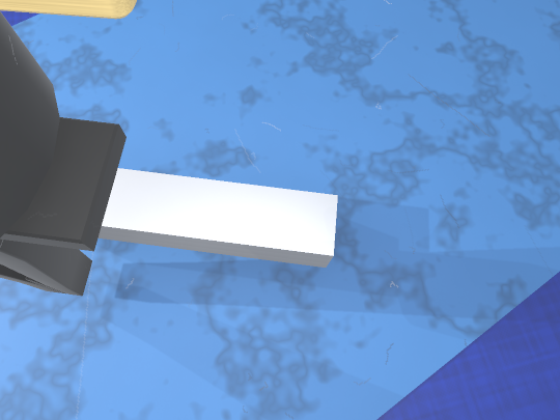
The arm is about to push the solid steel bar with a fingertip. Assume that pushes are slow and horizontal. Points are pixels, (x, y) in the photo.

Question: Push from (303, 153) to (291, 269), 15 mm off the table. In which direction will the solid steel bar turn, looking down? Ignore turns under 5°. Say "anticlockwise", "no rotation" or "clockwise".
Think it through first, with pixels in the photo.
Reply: In the photo, it goes mostly down.
The center of mass is at (200, 215).
The push's line passes right of the center of mass.
Pushing down, right of the center of mass, turns it clockwise.
Answer: clockwise
